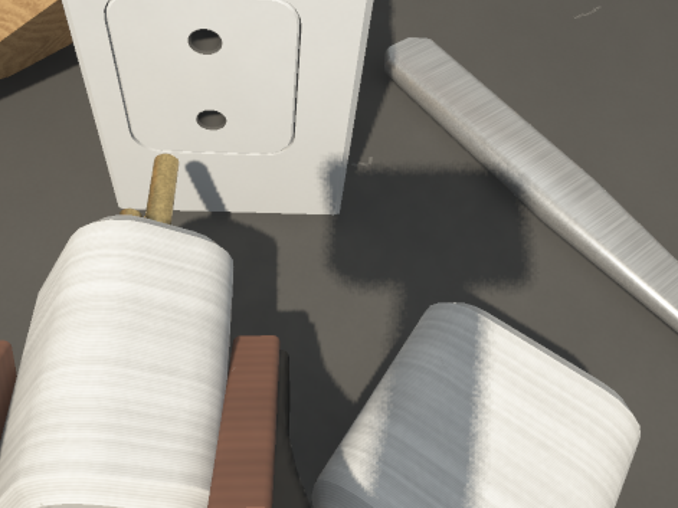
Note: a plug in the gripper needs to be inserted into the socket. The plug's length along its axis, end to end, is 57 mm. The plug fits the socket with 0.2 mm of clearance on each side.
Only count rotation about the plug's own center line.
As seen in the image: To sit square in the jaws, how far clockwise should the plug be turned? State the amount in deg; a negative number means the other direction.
-30.4
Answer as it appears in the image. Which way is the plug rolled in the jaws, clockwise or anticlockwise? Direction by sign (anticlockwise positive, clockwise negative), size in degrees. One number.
-30.4
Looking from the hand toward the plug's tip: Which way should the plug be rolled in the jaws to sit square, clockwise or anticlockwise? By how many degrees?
anticlockwise, 30.4 degrees
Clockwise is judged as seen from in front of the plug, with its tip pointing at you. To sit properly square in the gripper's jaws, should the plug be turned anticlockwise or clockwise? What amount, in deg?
clockwise, 30.4 degrees
